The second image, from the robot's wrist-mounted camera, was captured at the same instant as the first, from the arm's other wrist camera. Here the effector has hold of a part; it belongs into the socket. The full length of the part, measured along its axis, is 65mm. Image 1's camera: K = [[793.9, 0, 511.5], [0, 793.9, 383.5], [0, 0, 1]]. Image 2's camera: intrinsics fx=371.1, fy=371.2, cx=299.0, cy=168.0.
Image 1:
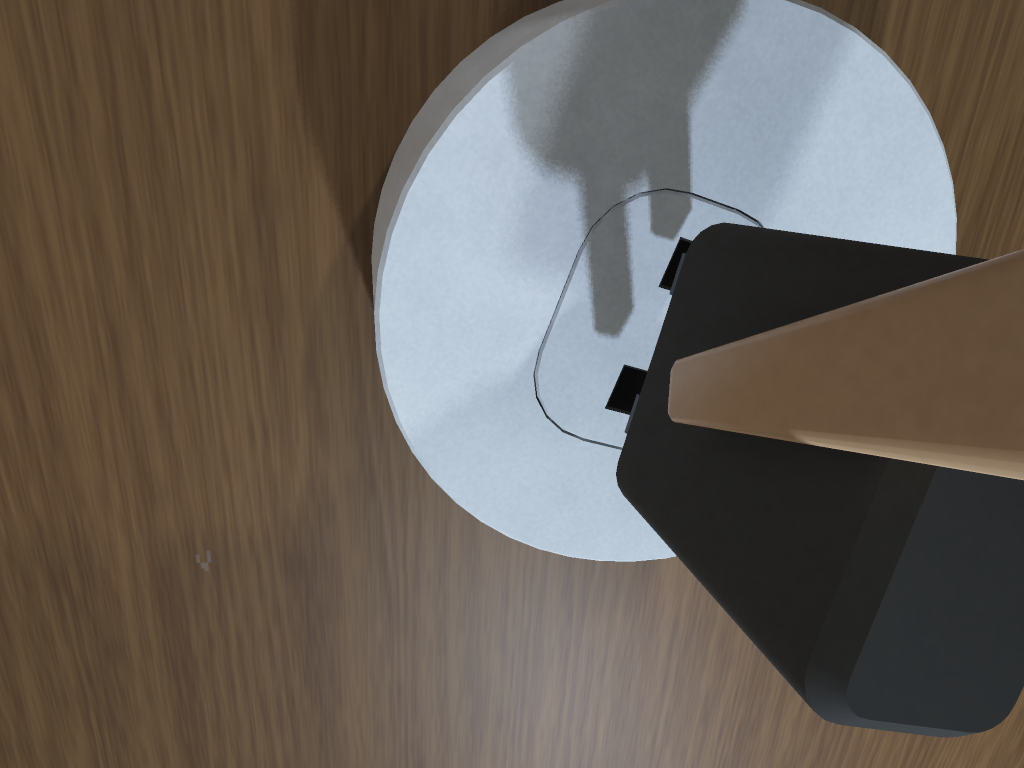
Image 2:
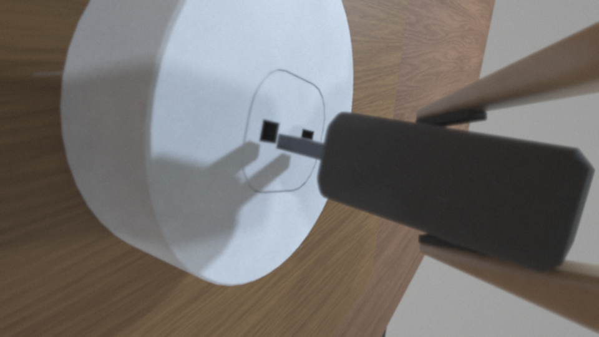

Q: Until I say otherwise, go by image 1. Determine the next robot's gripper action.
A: Swing the part's rear end 2° to the left and 10° toward the bottom of the picture, pivoting on its tip. Move the part 1.5 mm to the right. Then push it straight in.
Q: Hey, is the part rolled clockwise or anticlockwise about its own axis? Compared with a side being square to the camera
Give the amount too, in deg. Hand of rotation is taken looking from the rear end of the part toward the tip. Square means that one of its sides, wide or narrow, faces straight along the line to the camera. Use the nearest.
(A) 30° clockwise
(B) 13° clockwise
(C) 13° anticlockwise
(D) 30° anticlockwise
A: C
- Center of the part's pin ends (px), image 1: (663, 346)
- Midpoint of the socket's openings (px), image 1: (657, 331)
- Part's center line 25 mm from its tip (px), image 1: (743, 390)
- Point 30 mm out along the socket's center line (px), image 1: (736, 419)
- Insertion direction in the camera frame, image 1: [-0.17, -0.43, 0.89]
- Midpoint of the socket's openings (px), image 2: (289, 135)
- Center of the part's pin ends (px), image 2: (309, 144)
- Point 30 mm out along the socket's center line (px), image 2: (386, 155)
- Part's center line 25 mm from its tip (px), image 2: (385, 163)
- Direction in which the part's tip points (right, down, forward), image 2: [-0.75, -0.23, 0.62]
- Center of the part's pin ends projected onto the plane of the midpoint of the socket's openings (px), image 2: (289, 140)
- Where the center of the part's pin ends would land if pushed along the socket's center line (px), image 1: (648, 330)
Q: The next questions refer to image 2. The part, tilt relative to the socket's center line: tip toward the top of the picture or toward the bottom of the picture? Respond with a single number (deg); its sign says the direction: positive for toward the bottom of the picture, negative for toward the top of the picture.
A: -1
